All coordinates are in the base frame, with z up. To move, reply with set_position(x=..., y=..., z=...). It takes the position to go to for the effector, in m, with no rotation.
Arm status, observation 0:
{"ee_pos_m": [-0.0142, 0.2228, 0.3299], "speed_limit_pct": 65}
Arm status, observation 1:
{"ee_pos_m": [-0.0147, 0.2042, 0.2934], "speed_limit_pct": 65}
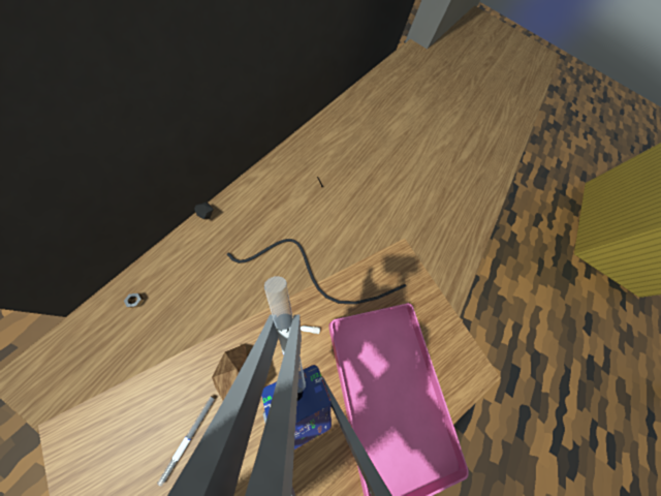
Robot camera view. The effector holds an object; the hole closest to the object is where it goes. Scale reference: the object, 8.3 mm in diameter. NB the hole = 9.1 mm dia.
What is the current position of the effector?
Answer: [-0.0147, 0.2042, 0.2934]
